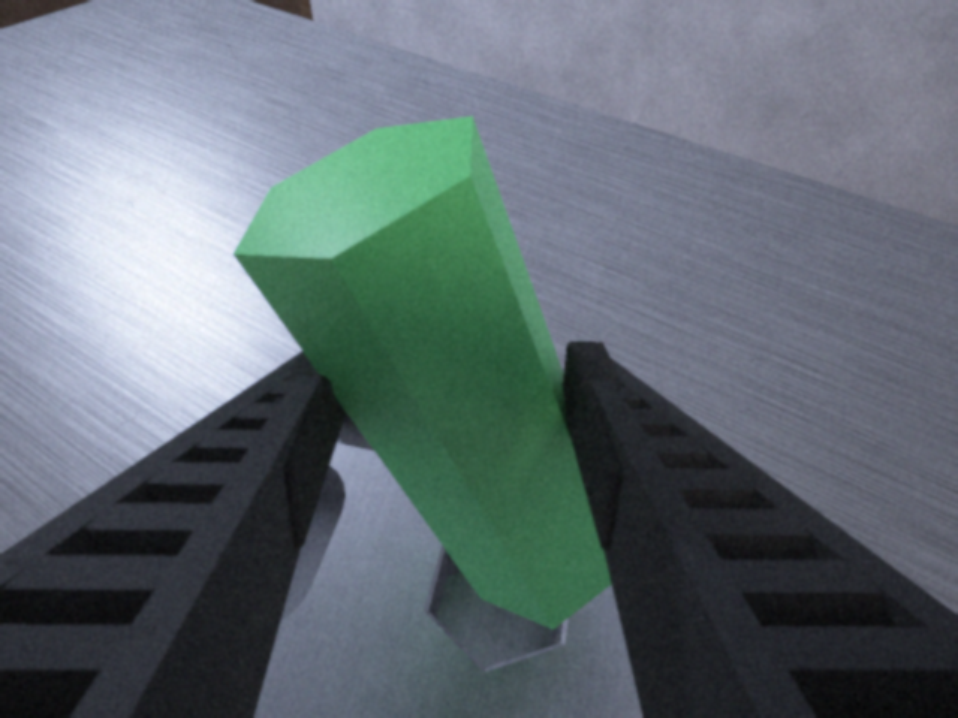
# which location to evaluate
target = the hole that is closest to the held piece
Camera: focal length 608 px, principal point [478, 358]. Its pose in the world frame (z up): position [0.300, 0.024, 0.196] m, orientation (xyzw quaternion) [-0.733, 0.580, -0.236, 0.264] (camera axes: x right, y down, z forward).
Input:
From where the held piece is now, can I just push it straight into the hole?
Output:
Not yet. Swing the held piece's back end 22.6° right, pivoting on its tip. Roll it 13.0° clockwise, as seen from its back end. Shift the held piece 8 mm left. Then slide it straight in.

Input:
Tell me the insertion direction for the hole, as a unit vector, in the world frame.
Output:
[0.00, 0.00, -1.00]

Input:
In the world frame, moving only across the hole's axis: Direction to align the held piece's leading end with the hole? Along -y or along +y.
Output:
+y

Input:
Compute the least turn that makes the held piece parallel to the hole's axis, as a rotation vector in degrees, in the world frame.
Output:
[23, -2, 0]

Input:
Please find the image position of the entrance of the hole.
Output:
[501, 587]

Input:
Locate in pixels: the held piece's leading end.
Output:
[546, 549]

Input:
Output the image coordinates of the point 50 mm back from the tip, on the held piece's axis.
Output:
[467, 395]

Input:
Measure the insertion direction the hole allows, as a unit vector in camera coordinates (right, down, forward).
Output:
[-0.04, 0.66, 0.75]

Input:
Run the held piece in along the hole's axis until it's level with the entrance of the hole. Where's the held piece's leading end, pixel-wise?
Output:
[533, 595]
